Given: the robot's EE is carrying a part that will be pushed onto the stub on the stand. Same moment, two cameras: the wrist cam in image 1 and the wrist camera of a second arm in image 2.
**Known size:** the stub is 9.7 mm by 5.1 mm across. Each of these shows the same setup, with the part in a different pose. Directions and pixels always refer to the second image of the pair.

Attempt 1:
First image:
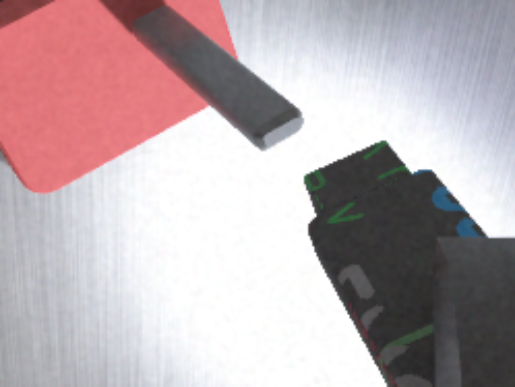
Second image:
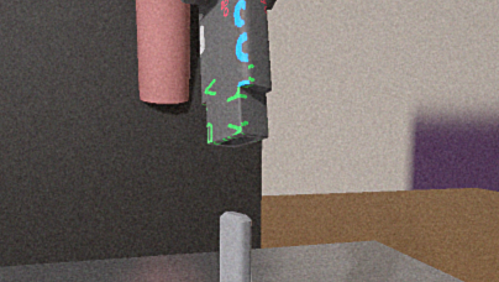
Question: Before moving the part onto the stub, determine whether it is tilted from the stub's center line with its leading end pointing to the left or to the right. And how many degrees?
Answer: Right, 3°
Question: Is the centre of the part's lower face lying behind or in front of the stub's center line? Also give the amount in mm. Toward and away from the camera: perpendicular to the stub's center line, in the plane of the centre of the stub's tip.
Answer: In front, 1.5 mm
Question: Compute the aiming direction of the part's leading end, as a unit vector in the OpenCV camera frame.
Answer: [0.05, 0.99, -0.14]

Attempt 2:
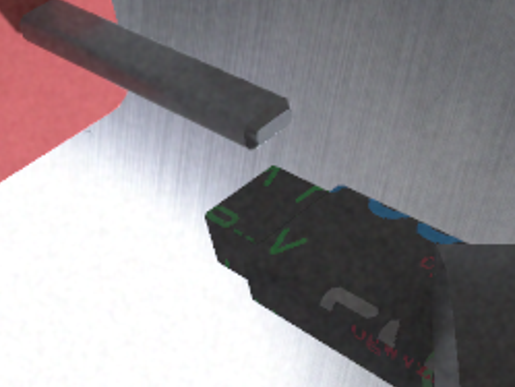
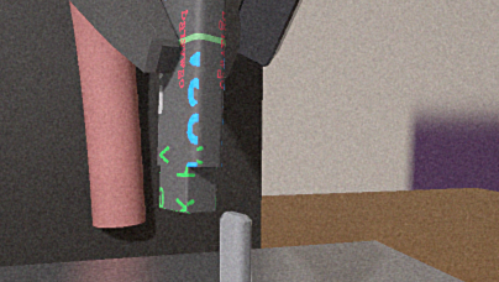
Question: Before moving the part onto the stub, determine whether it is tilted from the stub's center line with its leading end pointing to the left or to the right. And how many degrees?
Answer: Left, 2°
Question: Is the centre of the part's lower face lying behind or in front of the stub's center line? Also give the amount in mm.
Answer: Behind, 1.8 mm
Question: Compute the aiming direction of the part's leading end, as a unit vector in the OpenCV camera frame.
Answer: [-0.03, 1.00, 0.02]
